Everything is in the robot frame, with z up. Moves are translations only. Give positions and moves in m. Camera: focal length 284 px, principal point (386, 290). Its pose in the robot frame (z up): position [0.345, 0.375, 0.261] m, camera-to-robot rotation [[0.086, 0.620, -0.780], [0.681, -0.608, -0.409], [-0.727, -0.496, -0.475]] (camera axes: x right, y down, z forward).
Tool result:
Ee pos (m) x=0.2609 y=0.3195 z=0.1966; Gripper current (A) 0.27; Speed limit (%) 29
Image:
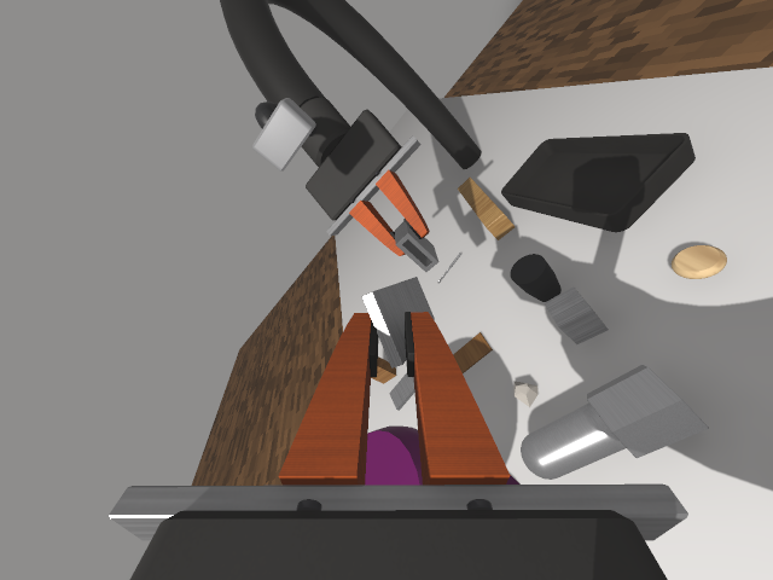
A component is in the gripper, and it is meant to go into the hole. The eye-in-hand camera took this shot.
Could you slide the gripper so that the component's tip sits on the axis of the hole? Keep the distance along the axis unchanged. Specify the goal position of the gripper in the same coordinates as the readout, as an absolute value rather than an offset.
x=0.2617 y=0.3178 z=0.1898
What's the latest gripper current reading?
0.27 A
